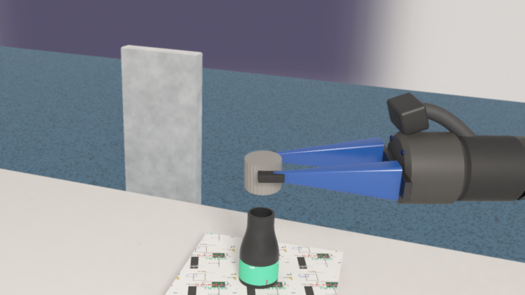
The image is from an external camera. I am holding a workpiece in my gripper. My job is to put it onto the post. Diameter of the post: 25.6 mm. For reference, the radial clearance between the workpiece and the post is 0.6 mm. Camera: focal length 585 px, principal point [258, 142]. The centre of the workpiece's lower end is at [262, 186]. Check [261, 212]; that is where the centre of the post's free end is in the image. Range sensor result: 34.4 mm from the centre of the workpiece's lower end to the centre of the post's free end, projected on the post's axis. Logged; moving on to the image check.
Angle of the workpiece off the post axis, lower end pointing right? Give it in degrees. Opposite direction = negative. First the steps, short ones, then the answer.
Lower end at [262, 186]
20 mm back along its center line: [263, 166]
If it were straight, that would be at [263, 165]
The difference has a component of 0.8 px left
At about 1.15 px/mm, that's 0.8 / 1.15 = 0.7 mm
Its back end leans asin(0.7 / 20) = 2° that way, so its lower end points right
Final answer: 2

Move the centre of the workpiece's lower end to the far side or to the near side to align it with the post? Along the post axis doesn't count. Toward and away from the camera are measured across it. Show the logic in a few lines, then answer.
Lower end at [262, 186], post at [261, 212]
Gap along the axis ≈ 34.4 mm
Pushed straight on, it lands at [261, 221]
Its miss has a component of 9.1 px to the near side
Scale that way ≈ 0.48 px/mm
Offset = 9.1 / 0.48 = 19.0 mm
Final answer: far side

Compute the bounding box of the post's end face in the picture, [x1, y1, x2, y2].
[248, 206, 274, 218]

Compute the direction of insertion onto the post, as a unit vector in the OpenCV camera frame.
[-0.04, 0.95, 0.32]

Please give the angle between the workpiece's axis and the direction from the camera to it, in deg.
62°
